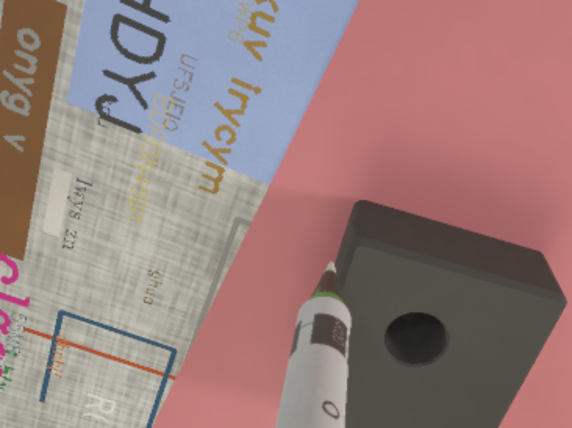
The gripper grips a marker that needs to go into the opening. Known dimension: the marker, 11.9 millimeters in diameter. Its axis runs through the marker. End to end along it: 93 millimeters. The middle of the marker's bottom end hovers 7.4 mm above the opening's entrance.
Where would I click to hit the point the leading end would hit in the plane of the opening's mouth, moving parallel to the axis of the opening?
x=333, y=250
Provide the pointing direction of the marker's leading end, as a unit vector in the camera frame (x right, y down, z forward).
[0.00, -0.51, 0.86]
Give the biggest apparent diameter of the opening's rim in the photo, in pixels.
63 px
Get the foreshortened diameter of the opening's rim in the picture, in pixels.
51 px
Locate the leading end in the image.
x=331, y=263
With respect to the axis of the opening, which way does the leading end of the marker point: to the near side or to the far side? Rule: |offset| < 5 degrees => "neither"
neither
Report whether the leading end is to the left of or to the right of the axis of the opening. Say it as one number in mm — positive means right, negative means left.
-23.2
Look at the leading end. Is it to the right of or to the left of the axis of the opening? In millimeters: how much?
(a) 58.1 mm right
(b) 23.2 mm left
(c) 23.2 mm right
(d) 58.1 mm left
b
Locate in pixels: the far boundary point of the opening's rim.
x=414, y=365
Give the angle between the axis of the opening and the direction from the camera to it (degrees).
35 degrees
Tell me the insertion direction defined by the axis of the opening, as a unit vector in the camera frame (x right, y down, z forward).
[0.00, -0.51, 0.86]
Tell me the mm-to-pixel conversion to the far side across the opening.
2.8
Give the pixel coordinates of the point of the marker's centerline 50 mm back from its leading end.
x=315, y=385
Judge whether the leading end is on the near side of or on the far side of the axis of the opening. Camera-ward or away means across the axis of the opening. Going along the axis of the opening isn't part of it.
near side
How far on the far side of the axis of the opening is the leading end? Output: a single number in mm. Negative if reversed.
-29.3
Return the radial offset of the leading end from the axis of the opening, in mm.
37.4 mm
